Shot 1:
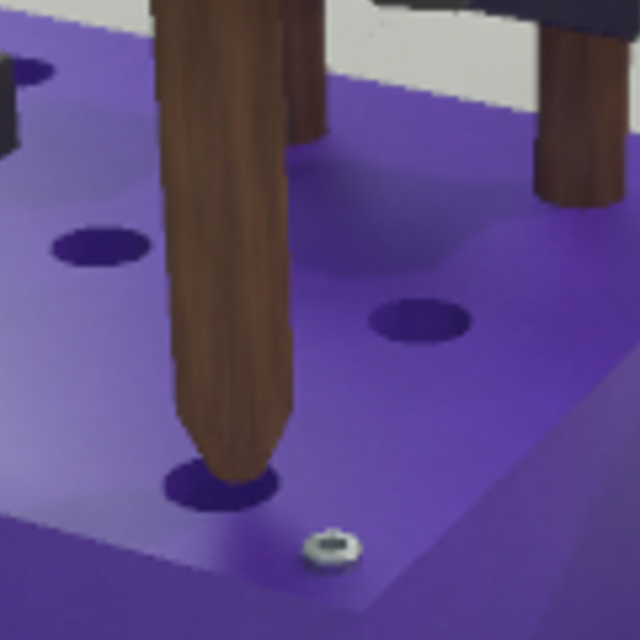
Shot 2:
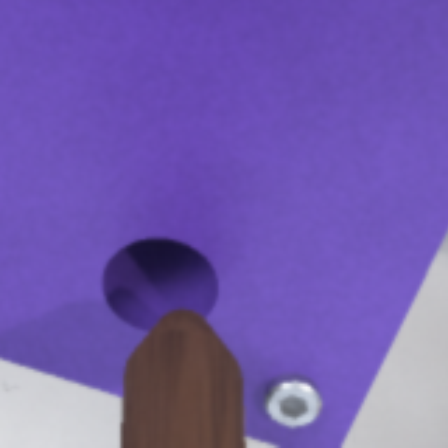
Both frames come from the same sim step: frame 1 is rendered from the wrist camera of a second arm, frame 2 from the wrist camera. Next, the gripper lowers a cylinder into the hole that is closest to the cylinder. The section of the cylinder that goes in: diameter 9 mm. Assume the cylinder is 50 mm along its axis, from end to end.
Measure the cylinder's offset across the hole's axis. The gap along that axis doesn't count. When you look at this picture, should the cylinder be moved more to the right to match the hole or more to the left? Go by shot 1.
left
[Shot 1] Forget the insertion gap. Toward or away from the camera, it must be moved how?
Away from the camera
